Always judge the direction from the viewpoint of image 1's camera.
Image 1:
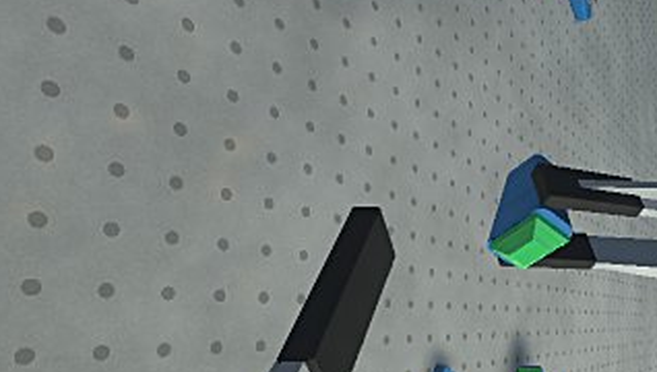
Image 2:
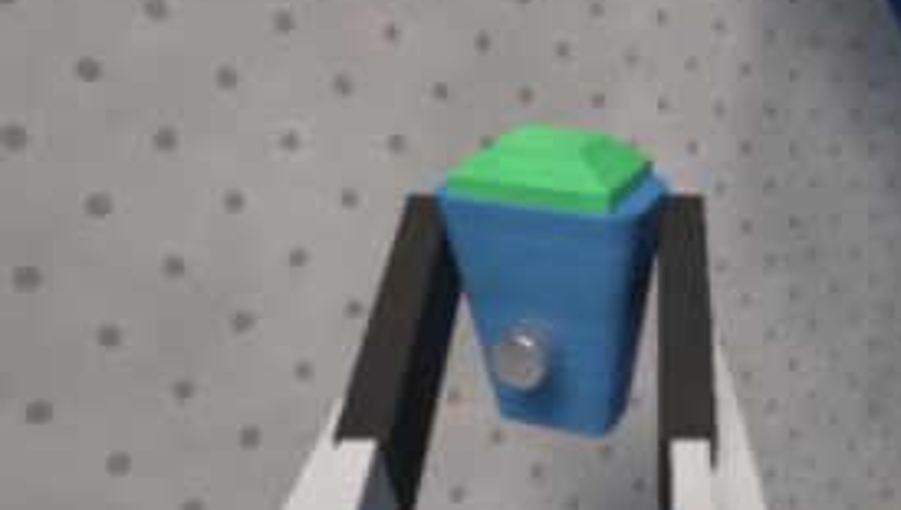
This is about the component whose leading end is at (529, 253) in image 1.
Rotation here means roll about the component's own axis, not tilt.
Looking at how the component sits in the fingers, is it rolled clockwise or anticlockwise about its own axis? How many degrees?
19.8 degrees clockwise
